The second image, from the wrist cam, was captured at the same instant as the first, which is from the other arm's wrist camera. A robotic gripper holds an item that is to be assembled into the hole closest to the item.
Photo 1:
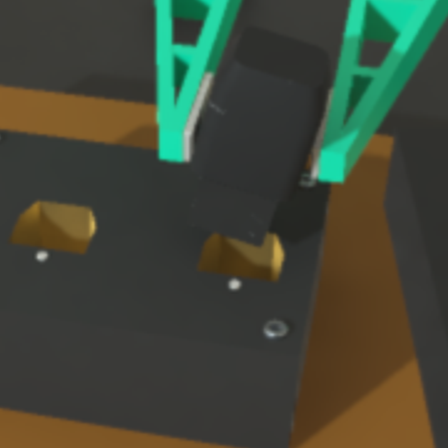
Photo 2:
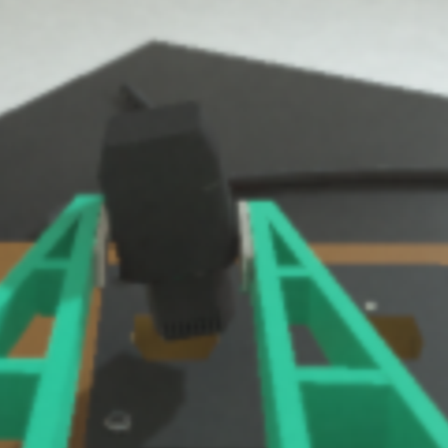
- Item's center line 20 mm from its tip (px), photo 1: (255, 139)
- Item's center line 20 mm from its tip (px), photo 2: (174, 222)
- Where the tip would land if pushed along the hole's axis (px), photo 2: (194, 346)
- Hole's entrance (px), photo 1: (242, 252)
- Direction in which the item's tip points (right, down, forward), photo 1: [-0.20, 0.74, 0.65]

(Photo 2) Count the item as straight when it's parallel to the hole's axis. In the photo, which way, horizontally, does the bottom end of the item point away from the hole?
Right

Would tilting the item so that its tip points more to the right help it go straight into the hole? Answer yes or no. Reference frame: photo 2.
no
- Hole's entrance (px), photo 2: (175, 336)
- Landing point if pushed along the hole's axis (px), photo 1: (228, 240)
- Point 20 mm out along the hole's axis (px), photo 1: (248, 173)

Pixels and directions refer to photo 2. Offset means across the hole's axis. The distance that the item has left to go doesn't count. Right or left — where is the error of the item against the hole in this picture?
Right

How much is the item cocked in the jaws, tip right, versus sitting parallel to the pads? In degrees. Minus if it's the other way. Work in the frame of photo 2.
13
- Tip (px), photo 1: (230, 215)
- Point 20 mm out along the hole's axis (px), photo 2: (176, 244)

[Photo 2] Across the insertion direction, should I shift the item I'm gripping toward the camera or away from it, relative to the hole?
I should shift it away from the camera.

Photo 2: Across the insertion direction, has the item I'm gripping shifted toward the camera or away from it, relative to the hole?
It has shifted toward the camera.
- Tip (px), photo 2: (194, 316)

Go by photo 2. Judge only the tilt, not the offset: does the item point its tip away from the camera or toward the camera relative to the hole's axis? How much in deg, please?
0°
